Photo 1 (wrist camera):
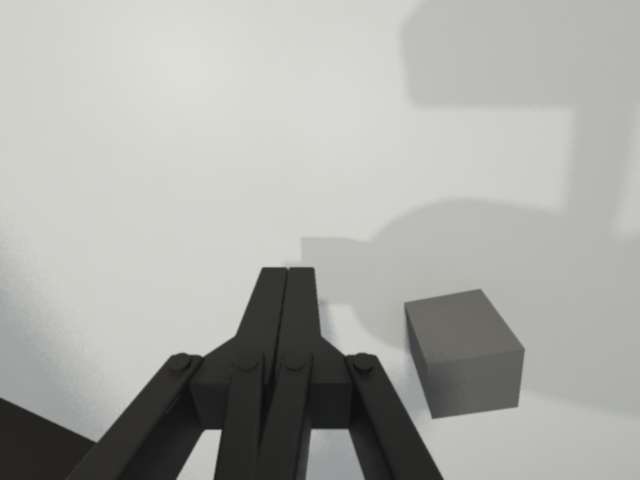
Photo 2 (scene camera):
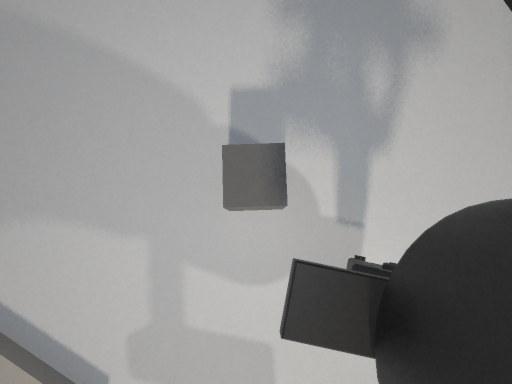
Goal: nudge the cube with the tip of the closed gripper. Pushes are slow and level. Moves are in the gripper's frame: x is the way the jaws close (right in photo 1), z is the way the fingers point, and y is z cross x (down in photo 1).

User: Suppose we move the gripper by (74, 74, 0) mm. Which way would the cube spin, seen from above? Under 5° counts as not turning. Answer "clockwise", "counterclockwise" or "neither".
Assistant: counterclockwise

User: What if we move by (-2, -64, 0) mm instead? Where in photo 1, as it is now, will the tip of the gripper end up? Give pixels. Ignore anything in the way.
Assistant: (270, 83)

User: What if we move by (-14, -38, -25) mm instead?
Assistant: (211, 219)
